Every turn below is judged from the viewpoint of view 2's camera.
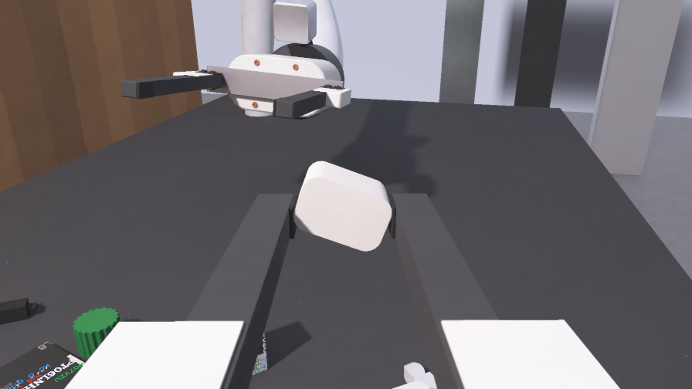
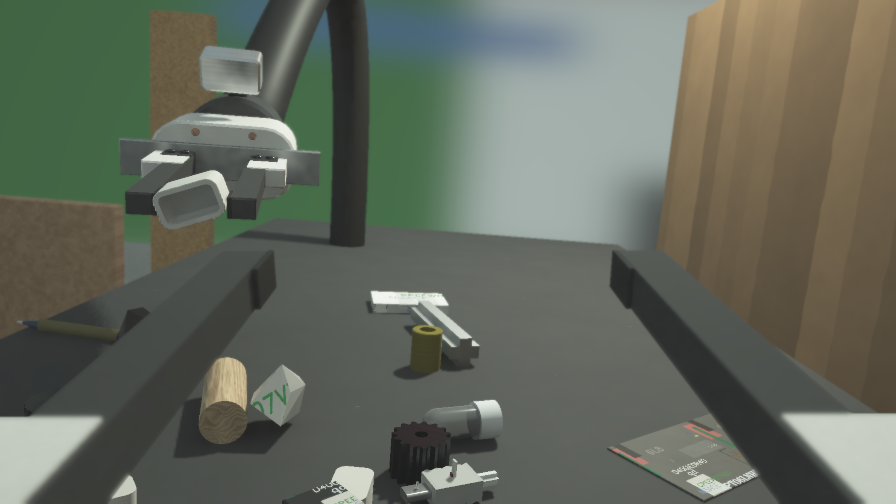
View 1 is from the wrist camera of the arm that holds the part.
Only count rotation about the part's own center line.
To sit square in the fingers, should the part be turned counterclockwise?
no
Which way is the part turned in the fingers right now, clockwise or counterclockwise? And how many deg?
counterclockwise, 20 degrees
